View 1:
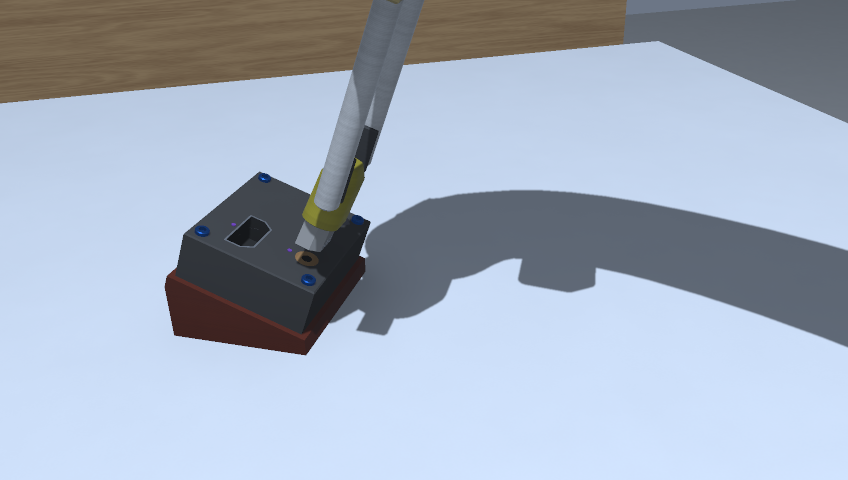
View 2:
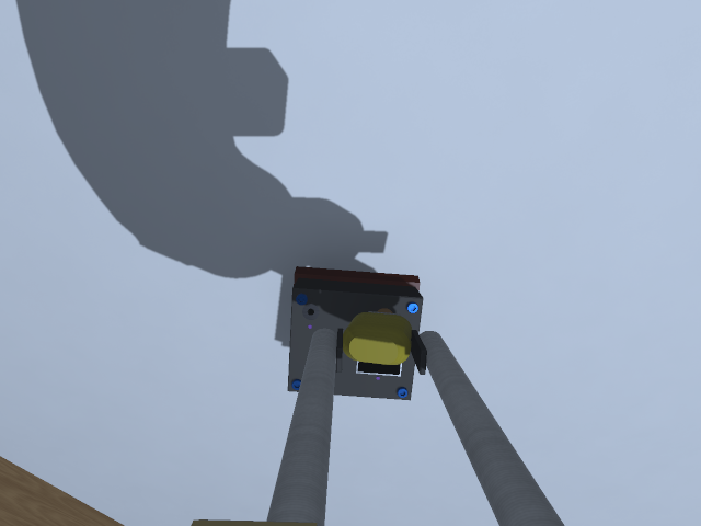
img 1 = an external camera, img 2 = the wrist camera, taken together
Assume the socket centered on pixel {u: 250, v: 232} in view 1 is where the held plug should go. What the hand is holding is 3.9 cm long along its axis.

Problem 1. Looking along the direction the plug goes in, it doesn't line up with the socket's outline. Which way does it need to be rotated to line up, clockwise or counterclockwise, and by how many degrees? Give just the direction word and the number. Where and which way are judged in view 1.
clockwise 3.2
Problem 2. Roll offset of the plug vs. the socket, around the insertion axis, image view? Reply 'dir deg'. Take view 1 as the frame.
ccw 3.2
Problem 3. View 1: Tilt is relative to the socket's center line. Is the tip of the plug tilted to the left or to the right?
The tip is tilted to the left.
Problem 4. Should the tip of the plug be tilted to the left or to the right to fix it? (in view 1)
The tip should be tilted to the right.
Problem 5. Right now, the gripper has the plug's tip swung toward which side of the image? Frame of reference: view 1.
Left
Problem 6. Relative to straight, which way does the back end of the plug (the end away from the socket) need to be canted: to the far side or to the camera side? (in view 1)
Camera side
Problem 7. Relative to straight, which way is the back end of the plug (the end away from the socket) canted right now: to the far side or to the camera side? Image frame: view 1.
Far side
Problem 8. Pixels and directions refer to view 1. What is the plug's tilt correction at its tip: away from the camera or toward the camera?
The tip needs 11.1° away from the camera.
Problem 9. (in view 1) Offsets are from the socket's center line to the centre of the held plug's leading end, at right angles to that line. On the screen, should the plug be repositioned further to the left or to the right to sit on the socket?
It should be repositioned further to the left.
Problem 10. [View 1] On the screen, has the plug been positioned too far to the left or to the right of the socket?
It has been positioned too far to the right.
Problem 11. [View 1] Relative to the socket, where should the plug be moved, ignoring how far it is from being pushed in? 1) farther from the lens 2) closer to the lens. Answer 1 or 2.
1
